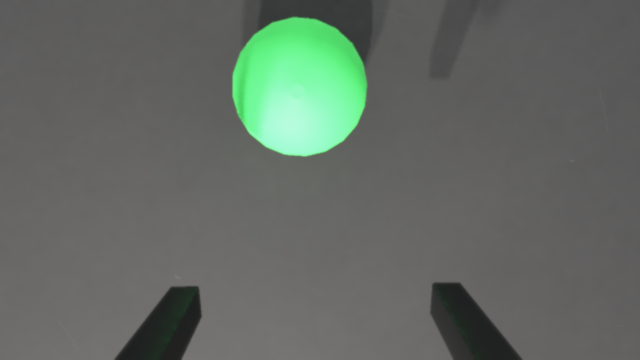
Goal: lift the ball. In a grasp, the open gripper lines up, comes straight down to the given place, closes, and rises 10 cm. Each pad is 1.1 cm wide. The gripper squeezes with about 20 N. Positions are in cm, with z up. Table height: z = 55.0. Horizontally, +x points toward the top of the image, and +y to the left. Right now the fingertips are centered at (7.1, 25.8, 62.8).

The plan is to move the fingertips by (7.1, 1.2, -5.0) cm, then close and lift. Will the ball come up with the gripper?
Yes

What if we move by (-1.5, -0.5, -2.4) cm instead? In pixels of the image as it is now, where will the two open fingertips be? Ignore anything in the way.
(236, 300) and (422, 297)

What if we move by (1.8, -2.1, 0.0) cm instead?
(269, 247) and (508, 243)

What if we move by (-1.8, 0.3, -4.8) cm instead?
(227, 277) and (387, 275)

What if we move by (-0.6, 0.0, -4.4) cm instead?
(231, 255) and (398, 252)
